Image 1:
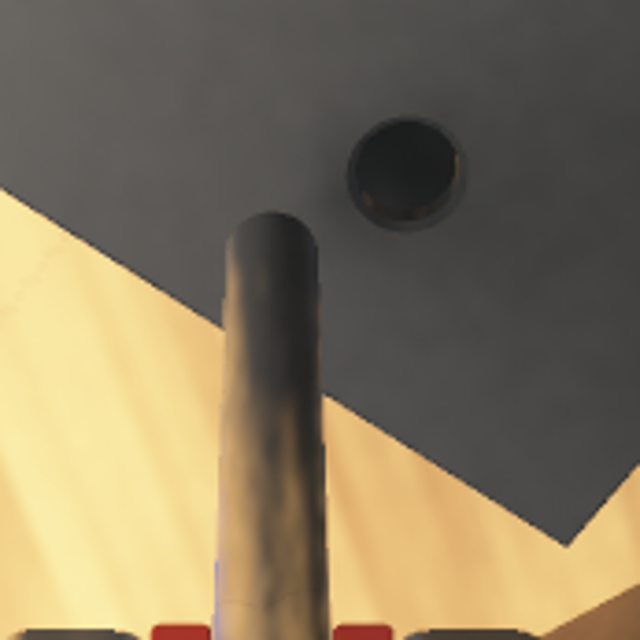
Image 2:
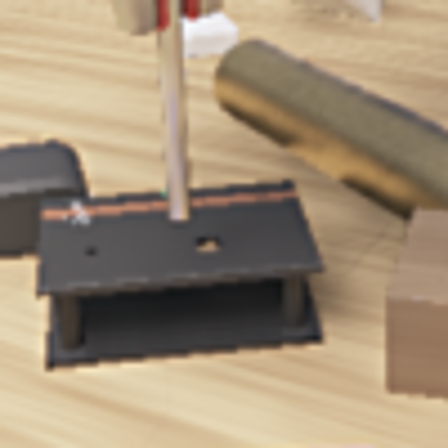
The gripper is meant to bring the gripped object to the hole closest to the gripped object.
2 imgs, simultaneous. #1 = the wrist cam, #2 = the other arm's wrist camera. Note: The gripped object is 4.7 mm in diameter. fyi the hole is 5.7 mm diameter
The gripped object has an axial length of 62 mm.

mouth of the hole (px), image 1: (407, 175)
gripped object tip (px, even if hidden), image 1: (272, 250)
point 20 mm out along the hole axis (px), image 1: (425, 327)
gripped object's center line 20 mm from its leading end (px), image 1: (272, 429)
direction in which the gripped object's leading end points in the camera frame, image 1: [0.00, -0.59, 0.81]
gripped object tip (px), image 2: (180, 217)
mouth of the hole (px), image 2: (208, 241)
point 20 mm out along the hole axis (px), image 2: (203, 151)
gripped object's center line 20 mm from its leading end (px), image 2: (175, 123)
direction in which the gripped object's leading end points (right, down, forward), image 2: [0.01, 0.90, 0.44]
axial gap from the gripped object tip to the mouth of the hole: 8.4 mm
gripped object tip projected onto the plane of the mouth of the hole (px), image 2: (182, 255)
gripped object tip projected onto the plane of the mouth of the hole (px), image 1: (272, 190)
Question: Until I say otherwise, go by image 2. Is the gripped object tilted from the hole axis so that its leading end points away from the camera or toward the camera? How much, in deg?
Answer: 1° away
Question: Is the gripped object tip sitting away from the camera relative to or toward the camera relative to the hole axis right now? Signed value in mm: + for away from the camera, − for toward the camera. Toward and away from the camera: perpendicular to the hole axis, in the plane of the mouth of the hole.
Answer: -5.1
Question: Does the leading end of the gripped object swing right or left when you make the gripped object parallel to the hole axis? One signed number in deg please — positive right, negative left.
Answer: 1
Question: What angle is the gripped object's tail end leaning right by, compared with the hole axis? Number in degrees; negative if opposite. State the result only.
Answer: 1
